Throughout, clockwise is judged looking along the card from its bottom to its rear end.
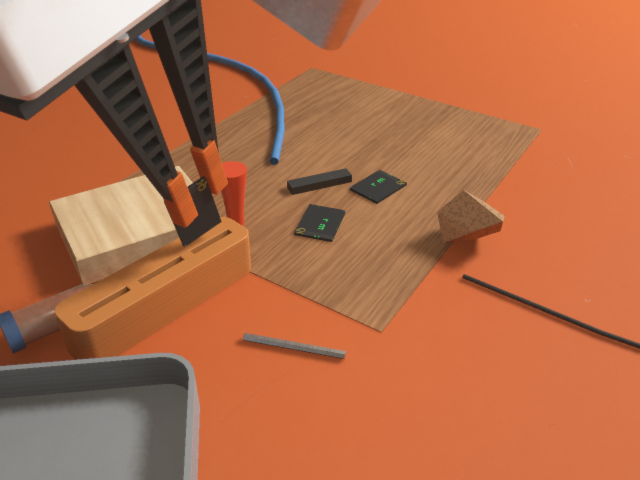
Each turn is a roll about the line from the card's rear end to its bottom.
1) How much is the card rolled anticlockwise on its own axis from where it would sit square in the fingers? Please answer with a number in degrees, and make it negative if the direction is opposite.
+17
